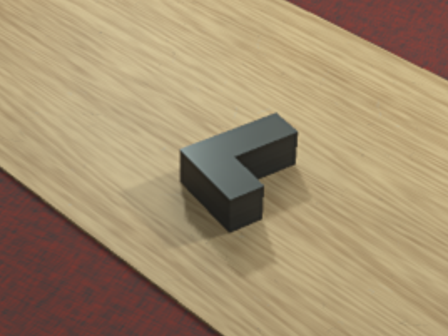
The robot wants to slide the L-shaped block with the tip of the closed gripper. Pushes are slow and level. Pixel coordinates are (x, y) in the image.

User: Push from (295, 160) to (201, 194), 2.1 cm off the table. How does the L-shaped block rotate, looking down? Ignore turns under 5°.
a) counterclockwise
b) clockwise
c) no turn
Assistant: b
